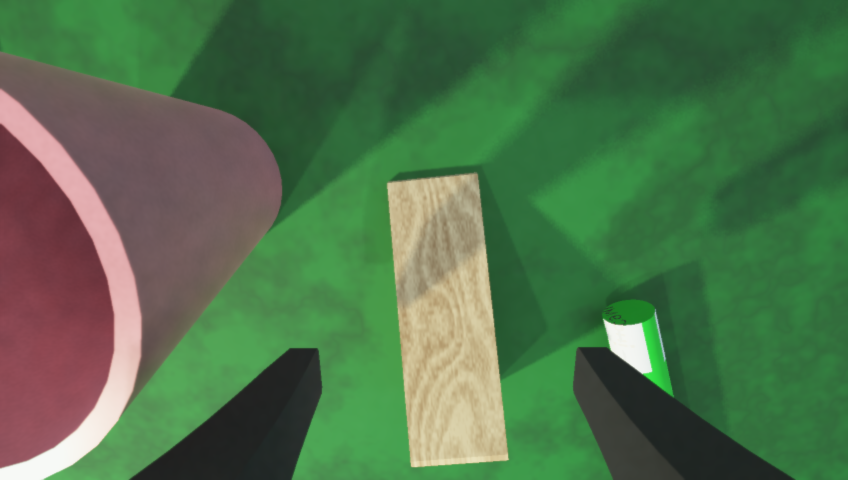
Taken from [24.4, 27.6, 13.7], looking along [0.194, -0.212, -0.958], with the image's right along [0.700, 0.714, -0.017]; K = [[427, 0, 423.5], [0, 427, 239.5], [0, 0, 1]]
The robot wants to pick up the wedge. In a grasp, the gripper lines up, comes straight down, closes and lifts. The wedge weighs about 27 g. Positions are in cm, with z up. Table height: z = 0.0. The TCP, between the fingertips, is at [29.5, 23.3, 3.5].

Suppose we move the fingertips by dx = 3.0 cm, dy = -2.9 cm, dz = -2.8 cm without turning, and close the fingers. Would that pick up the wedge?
No.

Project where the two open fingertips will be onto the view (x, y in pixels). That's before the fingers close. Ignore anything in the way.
[348, 423] and [538, 423]

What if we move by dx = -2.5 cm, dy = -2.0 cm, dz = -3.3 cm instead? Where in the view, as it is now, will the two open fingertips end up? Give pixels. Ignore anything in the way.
[253, 302] and [452, 301]
